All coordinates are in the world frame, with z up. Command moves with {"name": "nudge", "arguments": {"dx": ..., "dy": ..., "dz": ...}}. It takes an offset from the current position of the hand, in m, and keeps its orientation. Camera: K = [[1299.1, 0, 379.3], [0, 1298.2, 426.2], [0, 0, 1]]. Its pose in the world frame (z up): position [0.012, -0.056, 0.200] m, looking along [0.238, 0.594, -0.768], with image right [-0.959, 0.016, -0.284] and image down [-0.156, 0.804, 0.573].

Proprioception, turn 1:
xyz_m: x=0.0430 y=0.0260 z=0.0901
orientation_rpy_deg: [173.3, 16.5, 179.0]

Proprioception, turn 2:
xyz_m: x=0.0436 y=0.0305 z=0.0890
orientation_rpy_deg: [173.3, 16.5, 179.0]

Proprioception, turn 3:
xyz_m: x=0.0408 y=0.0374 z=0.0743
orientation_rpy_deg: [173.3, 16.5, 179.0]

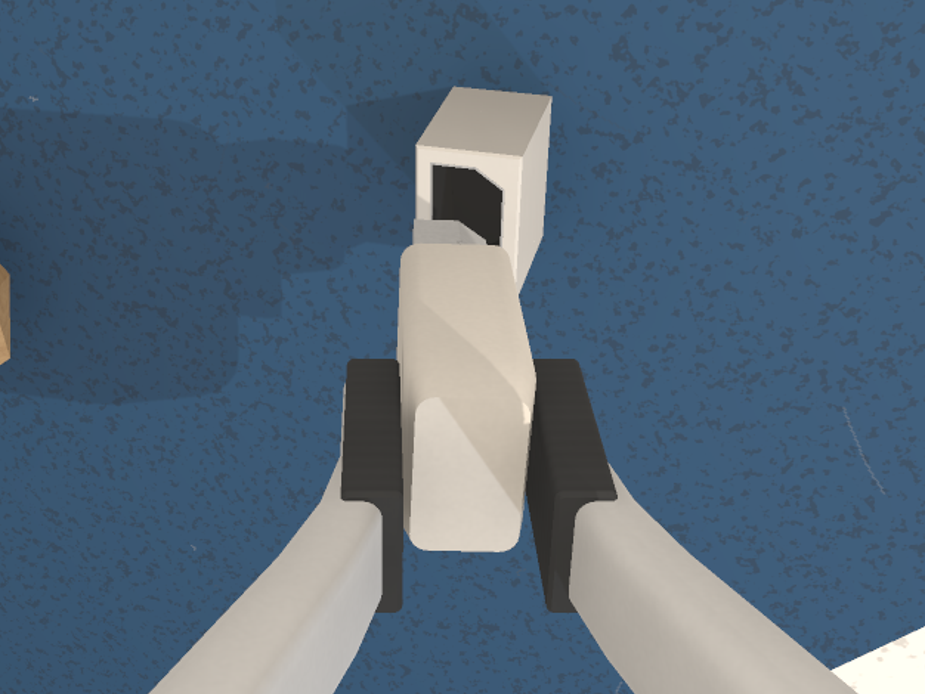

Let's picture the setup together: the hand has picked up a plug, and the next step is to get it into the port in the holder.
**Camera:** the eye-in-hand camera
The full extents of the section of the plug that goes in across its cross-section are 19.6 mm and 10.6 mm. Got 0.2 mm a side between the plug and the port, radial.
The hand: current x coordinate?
0.0408
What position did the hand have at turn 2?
x=0.0436 y=0.0305 z=0.0890
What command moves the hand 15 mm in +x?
{"name": "nudge", "arguments": {"dx": 0.0150, "dy": 0.0000, "dz": 0.0000}}
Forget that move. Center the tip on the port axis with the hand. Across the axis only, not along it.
{"name": "nudge", "arguments": {"dx": 0.0002, "dy": -0.0023, "dz": 0.0000}}
